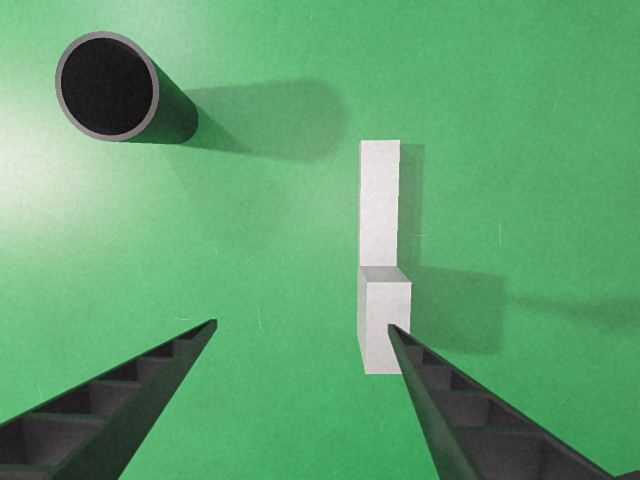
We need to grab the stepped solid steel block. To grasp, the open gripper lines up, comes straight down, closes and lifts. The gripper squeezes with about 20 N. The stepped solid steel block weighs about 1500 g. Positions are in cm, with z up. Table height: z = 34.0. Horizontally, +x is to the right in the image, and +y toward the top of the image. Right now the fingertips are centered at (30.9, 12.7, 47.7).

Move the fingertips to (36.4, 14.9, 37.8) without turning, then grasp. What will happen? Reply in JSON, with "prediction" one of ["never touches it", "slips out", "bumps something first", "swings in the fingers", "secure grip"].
{"prediction": "never touches it"}

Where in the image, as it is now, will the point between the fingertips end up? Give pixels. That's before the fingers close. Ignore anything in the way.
(383, 245)

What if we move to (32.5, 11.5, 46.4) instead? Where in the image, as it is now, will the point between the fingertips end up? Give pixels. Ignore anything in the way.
(334, 337)

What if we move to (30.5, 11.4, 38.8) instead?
(305, 295)
